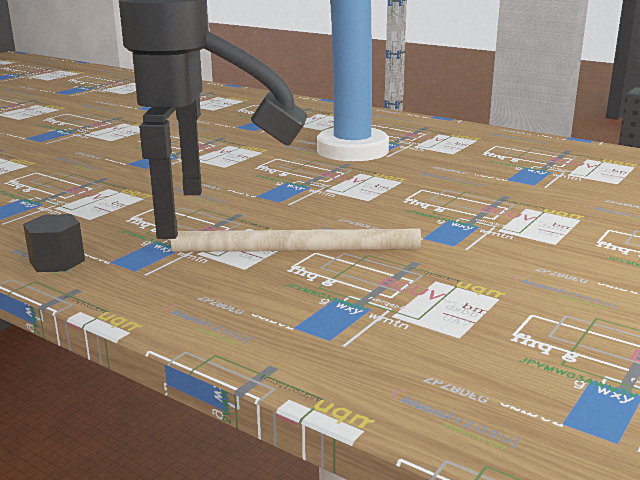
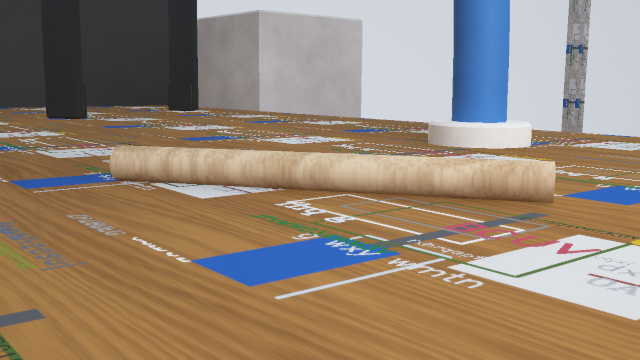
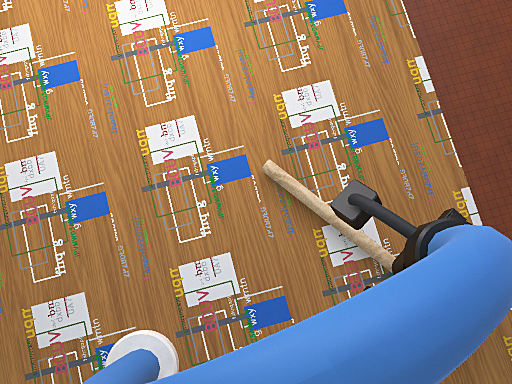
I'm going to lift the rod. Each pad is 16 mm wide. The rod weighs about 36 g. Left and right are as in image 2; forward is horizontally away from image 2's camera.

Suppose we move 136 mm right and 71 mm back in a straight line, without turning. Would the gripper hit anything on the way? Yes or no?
No
